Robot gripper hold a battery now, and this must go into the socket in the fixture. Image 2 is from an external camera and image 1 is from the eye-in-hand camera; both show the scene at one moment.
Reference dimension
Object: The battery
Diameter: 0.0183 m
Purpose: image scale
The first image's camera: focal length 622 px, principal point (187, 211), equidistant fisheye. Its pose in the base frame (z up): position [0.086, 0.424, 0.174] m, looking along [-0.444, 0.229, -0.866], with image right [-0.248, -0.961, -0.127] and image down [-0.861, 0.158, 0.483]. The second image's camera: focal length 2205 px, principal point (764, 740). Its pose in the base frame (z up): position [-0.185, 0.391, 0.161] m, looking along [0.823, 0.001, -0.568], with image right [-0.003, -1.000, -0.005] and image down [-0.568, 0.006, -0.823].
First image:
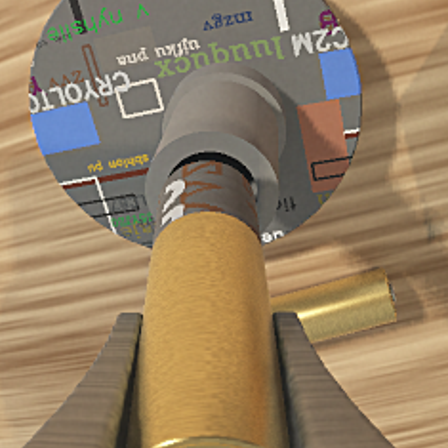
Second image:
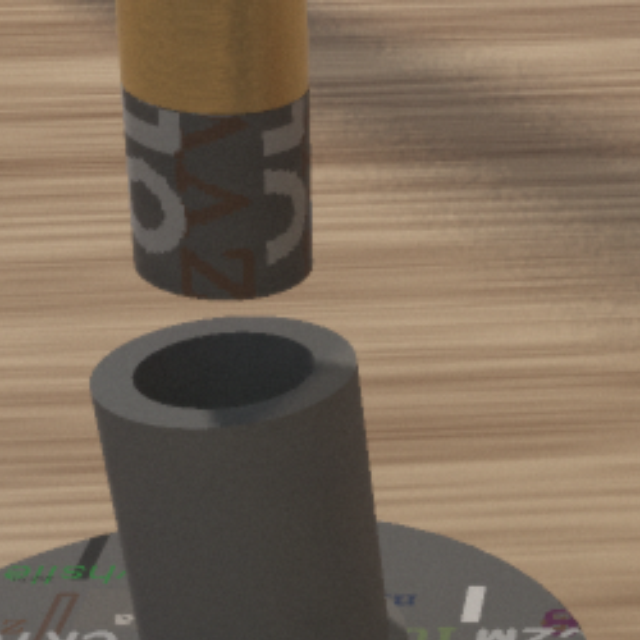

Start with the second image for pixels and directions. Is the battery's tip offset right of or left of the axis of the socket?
Right

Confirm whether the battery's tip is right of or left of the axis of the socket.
Right
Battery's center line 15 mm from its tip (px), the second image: (217, 127)
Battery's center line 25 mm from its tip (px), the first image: (207, 279)
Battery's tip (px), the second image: (224, 266)
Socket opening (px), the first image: (211, 194)
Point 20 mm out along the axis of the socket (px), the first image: (200, 245)

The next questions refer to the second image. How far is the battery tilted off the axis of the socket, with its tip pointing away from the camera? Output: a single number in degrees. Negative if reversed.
2

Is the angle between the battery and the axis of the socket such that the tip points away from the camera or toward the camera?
Away

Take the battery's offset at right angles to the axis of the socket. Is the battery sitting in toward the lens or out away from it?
out

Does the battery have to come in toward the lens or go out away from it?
in
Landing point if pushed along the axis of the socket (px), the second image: (238, 356)
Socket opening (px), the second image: (224, 369)
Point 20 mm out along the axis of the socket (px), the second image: (195, 188)
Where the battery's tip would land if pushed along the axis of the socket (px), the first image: (211, 180)
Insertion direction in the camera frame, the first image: [0.13, -0.48, 0.87]
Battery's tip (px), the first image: (206, 204)
